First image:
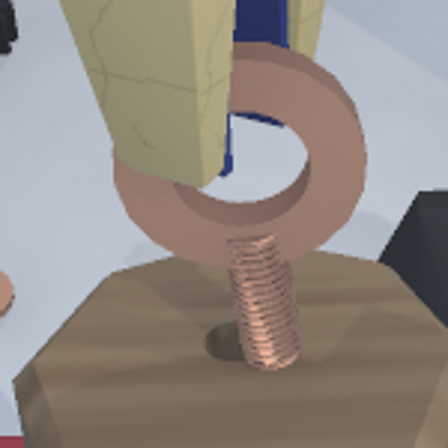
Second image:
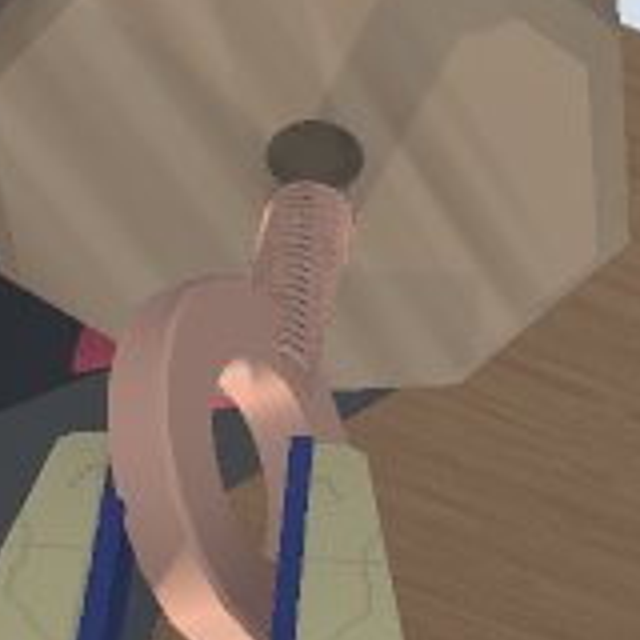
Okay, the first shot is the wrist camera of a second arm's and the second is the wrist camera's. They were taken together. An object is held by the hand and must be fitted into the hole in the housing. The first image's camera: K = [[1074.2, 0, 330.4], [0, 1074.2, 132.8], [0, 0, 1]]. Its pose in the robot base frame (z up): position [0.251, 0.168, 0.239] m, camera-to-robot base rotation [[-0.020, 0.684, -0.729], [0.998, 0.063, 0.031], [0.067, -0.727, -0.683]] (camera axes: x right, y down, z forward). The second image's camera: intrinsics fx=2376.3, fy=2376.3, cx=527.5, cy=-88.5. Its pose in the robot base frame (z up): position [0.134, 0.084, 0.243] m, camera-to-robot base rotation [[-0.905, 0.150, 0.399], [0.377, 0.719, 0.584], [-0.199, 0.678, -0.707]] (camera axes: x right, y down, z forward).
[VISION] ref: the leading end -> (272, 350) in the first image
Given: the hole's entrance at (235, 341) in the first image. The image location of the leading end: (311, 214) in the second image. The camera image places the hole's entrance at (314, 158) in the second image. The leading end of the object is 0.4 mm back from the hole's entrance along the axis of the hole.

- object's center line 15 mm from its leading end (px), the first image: (248, 205)
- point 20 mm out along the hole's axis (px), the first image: (222, 132)
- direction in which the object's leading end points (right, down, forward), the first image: [0.09, 0.83, 0.54]
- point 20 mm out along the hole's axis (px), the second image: (287, 433)
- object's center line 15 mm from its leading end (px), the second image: (258, 405)
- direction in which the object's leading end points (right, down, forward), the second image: [0.10, -0.52, 0.85]
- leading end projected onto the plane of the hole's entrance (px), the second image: (312, 209)
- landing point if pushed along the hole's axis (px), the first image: (272, 354)
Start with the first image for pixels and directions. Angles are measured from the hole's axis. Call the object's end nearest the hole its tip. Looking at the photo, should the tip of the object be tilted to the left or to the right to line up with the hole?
To the left.
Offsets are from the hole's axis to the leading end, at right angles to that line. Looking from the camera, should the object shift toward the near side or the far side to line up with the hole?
Far side
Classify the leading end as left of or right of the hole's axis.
right
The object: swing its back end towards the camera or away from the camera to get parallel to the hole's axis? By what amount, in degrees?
4° away
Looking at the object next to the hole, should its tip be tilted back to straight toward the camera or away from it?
Its tip should be tilted back toward the camera.
